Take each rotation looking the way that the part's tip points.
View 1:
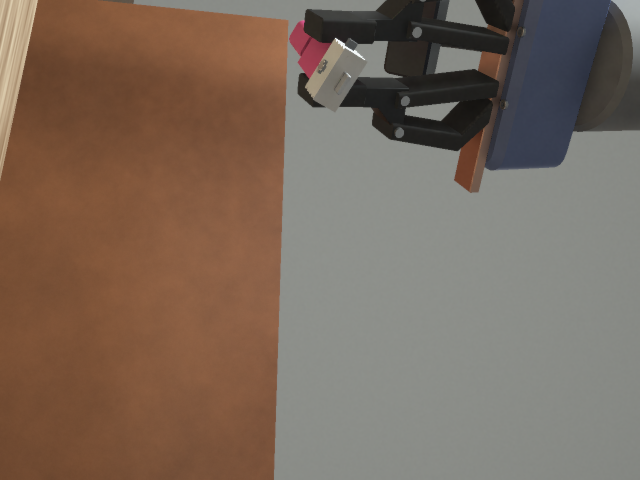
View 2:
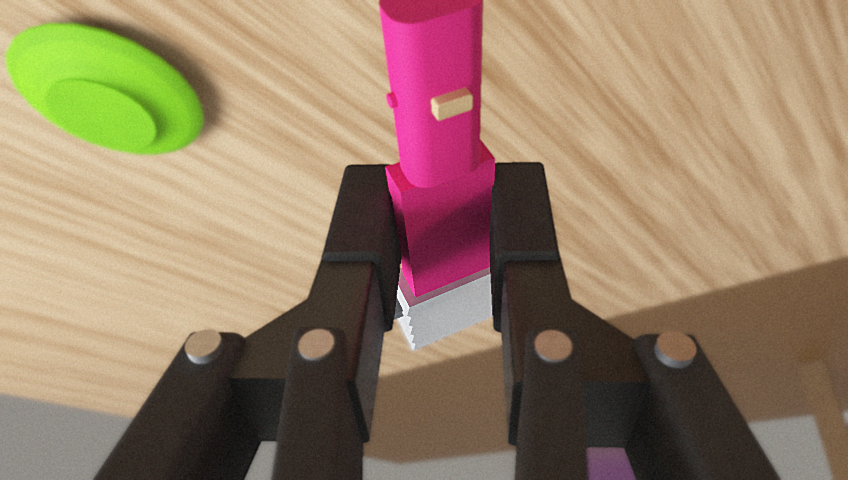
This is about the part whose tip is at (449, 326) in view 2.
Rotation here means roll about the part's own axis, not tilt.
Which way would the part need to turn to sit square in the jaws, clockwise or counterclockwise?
clockwise
